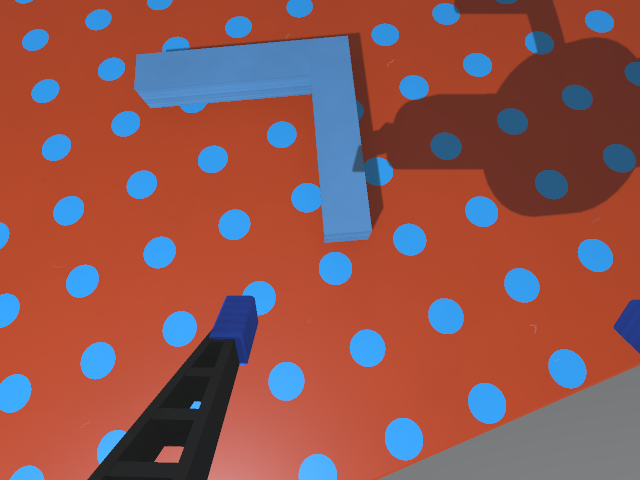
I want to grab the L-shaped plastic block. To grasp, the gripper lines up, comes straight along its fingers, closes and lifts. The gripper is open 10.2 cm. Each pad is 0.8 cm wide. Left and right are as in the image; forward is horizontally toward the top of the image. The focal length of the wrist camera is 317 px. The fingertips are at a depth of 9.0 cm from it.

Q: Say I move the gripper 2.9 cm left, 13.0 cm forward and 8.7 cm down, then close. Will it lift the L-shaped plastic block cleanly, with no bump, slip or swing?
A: Yes

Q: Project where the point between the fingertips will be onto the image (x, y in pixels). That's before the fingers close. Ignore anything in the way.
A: [330, 110]

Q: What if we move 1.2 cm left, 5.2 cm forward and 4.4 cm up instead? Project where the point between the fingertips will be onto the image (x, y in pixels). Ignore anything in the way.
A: [423, 28]

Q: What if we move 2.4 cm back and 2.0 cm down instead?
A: [421, 389]
